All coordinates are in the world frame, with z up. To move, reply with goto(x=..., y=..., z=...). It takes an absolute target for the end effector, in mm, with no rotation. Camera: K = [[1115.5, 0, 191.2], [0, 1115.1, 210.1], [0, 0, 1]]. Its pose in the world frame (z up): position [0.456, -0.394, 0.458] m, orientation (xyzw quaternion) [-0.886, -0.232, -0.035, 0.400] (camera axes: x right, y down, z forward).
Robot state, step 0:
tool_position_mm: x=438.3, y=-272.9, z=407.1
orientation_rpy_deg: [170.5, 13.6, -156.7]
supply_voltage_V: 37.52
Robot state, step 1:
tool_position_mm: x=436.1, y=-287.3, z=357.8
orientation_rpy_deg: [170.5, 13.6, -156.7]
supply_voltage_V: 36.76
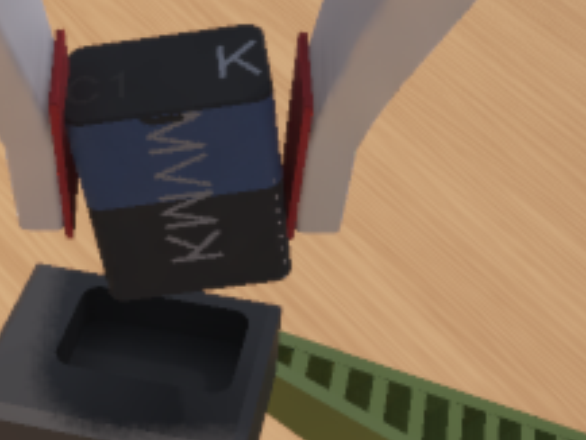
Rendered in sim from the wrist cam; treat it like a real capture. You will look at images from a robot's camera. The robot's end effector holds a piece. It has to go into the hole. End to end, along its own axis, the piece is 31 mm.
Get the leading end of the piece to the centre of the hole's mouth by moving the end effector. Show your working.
Now at x=436.1, y=-287.3, z=357.8
Move by x=-0.9, y=-4.7, z=-14.8
x: 436.1 - 0.9 = 435.2
y: -287.3 - 4.7 = -292.0
z: 357.8 - 14.8 = 343.0
Answer: goto(x=435.2, y=-292.0, z=343.0)
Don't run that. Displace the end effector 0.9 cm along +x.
goto(x=445.1, y=-287.3, z=357.8)
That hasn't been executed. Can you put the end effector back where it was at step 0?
goto(x=438.3, y=-272.9, z=407.1)
